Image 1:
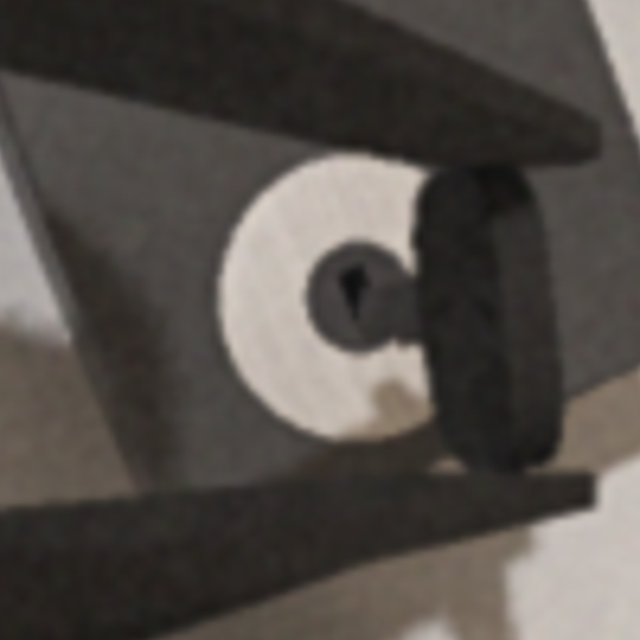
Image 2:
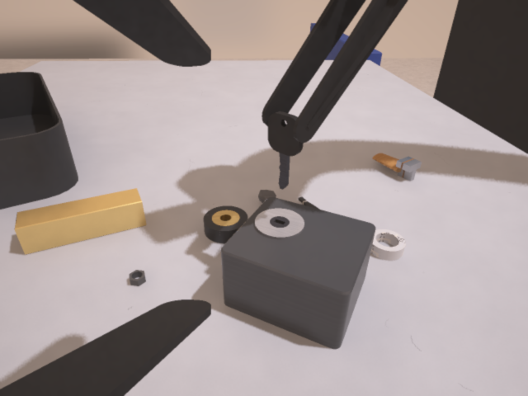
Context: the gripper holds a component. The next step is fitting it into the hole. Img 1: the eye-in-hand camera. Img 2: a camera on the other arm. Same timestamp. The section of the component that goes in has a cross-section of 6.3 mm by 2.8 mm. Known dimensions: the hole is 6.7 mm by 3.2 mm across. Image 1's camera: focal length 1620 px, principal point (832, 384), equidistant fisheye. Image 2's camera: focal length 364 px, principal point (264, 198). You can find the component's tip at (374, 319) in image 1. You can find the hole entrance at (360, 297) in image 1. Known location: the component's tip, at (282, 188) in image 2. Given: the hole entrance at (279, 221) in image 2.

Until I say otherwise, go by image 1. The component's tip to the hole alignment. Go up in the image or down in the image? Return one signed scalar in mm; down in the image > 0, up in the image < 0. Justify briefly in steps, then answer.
Tip at (374, 319), hole at (360, 297)
Gap along the axis ≈ 21.5 mm
Pushed straight in, it lands at (327, 320)
Its miss has a component of 23.2 px down in the image
Scale that way ≈ 9.38 px/mm
Offset = 23.2 / 9.38 = 2.5 mm
Final answer: -2.5
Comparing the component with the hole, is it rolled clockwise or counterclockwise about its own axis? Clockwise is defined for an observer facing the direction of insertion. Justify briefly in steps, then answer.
Across its tip, its midline runs from (372, 309) to (375, 329)
Matched to the hole, that would run from (370, 310) to (377, 329)
So it's rolled about 16° clockwise
Final answer: Clockwise
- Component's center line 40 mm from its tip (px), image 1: (506, 318)
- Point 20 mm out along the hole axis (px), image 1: (407, 293)
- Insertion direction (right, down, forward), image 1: [-0.50, -0.03, 0.87]
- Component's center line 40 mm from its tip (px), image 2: (285, 123)
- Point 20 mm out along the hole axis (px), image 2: (280, 194)
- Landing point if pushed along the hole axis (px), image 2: (281, 218)
